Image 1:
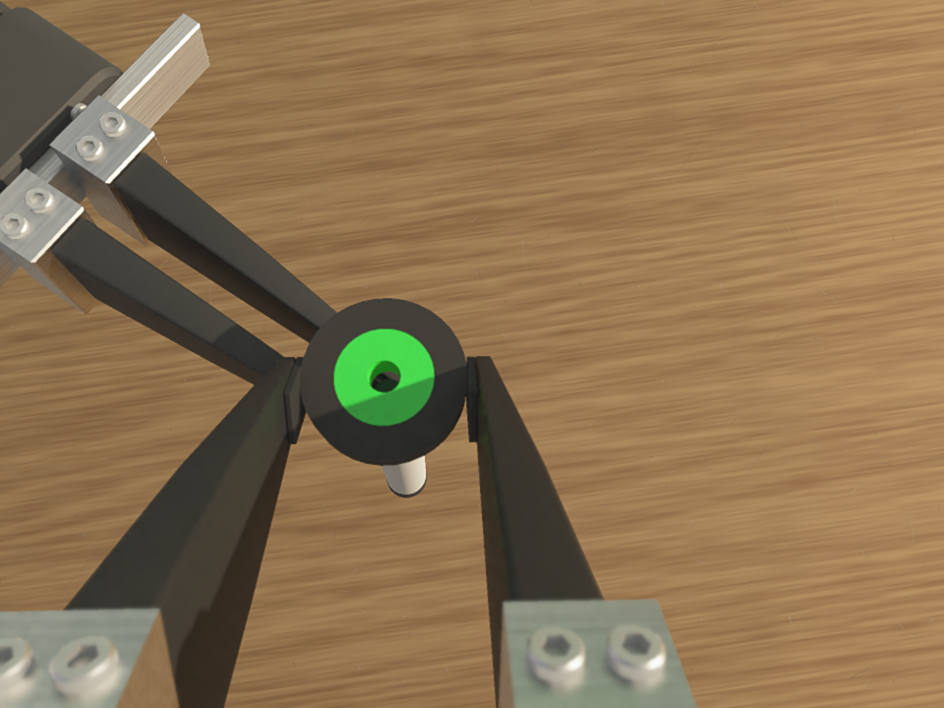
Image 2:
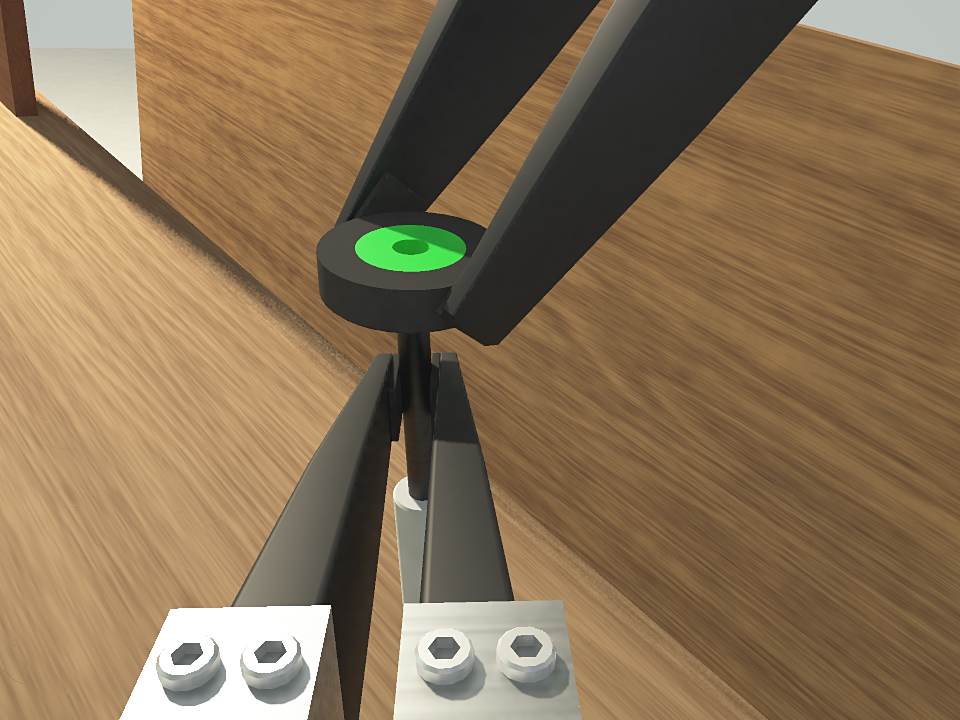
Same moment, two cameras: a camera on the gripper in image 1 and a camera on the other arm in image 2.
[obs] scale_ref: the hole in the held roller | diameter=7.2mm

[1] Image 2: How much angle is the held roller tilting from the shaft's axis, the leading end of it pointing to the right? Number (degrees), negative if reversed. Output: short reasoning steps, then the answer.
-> Leading end at [411, 289]
10 mm back along its center line: [410, 243]
If it were straight, that would be at [408, 243]
The difference has a component of 2.4 px to the right
At about 5.22 px/mm, that's 2.4 / 5.22 = 0.5 mm
Its rear end leans asin(0.5 / 10) = 3° that way, so its leading end points to the left
=> -3

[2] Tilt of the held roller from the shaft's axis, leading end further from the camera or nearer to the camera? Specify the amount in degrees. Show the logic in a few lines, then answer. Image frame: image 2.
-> If it were straight, the held roller would be seen about 62° from end-on
It's seen about 62° from end-on
Its rear end leans 62 - 62 = 0°
=> 0°

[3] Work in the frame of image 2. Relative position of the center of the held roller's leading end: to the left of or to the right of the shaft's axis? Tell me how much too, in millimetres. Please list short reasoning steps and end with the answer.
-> Leading end at [411, 289], shaft at [412, 312]
Gap along the axis ≈ 5.3 mm
Pushed straight on, it lands at [412, 312]
Its miss has a component of 0.6 px to the right
Scale that way ≈ 4.95 px/mm
Offset = 0.6 / 4.95 = 0.1 mm
=> Right, 0.1 mm
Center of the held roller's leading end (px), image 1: [387, 386]
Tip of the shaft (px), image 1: [388, 392]
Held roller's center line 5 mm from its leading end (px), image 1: [385, 381]
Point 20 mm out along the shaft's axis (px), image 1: [383, 366]
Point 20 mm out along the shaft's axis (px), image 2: [406, 221]
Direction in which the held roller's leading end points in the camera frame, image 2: [-0.04, 0.85, 0.53]
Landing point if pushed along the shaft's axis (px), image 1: [388, 393]
